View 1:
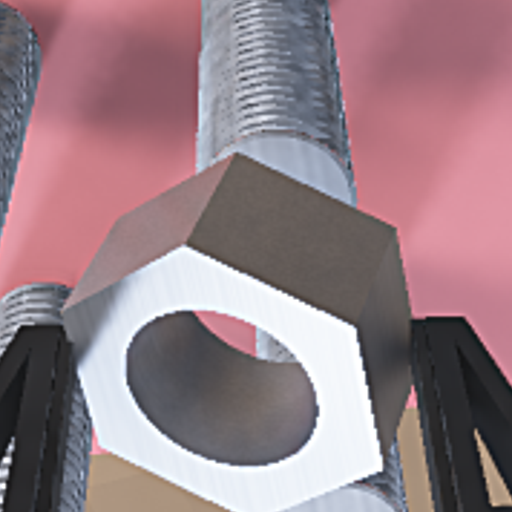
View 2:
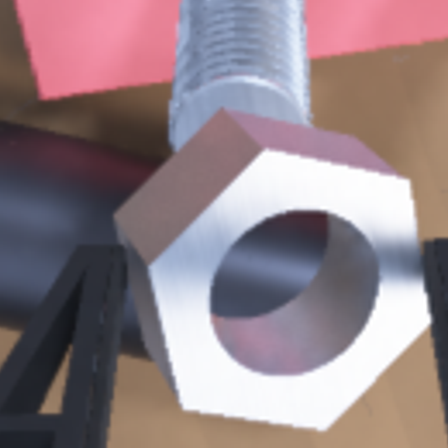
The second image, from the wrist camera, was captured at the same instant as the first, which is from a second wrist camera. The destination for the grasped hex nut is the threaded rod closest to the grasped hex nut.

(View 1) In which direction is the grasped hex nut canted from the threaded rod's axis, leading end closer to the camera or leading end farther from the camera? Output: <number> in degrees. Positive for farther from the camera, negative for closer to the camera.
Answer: -11
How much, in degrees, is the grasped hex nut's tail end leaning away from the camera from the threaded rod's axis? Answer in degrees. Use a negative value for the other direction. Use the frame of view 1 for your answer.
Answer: 11
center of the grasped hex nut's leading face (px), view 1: (269, 288)
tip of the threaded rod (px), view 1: (276, 204)
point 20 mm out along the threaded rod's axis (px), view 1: (282, 304)
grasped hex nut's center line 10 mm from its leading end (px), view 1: (234, 361)
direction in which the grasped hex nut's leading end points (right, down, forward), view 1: [0.31, -0.53, 0.79]
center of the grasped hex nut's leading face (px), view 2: (249, 240)
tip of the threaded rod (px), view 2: (240, 139)
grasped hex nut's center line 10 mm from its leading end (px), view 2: (282, 279)
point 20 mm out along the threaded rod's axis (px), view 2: (238, 243)
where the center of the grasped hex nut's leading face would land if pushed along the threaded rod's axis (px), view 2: (250, 144)
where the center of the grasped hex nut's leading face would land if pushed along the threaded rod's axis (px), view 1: (265, 198)
